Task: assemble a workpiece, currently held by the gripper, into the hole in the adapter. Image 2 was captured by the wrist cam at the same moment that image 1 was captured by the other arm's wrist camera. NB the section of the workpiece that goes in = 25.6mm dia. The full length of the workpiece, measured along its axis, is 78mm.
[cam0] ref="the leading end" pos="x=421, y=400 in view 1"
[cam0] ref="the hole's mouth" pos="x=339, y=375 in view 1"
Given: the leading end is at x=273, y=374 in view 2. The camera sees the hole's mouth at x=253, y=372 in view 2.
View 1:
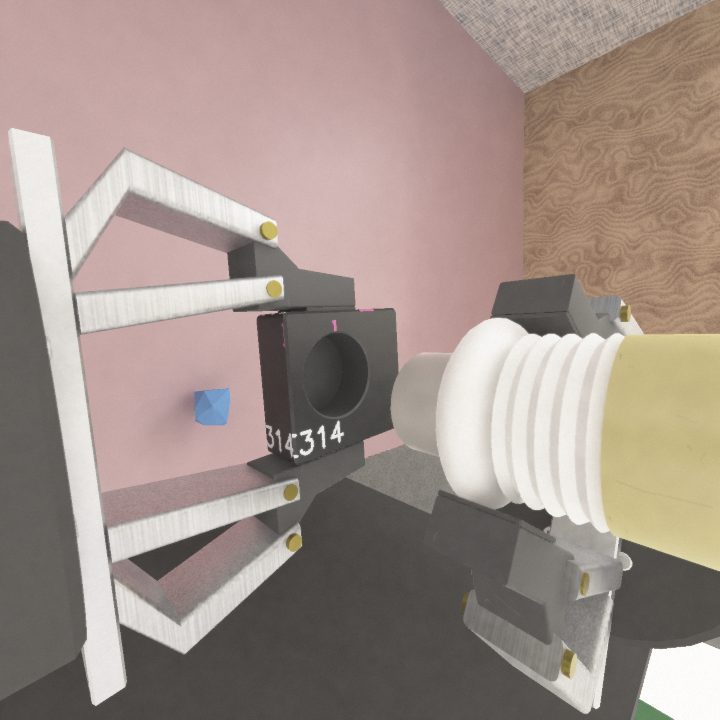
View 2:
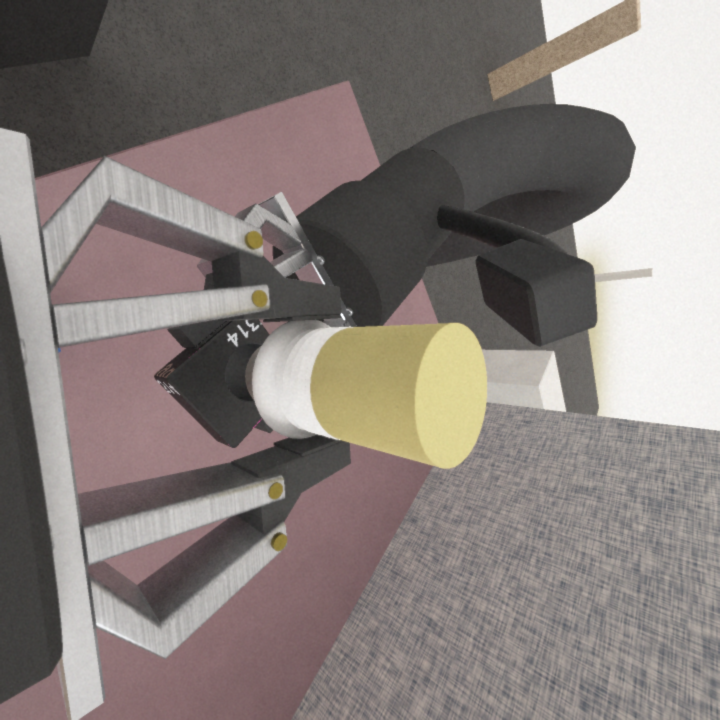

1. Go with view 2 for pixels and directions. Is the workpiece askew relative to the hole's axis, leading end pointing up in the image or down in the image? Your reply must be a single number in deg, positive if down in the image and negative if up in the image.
0.0
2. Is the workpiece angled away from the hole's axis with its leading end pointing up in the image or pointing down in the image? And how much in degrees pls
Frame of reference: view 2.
0.0 degrees
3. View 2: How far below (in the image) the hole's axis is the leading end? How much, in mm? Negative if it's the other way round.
-0.1
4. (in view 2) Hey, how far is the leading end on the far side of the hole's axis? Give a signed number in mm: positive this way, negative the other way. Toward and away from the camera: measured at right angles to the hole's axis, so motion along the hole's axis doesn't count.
-7.1
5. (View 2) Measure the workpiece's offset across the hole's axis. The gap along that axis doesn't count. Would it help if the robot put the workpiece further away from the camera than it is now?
Yes
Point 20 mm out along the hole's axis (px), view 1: x=387, y=380
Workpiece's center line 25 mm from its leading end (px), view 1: x=516, y=415
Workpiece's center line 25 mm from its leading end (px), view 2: x=314, y=379
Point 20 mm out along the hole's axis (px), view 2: x=278, y=375
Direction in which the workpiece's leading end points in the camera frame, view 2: [-0.72, -0.02, 0.70]
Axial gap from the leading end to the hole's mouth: 27.6 mm
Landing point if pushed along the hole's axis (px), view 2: x=239, y=370
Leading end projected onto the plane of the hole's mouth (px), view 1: x=351, y=389
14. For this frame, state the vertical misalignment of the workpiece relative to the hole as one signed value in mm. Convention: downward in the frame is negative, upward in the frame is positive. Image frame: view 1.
-4.0 mm
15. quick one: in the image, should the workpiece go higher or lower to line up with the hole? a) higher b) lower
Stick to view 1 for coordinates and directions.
a
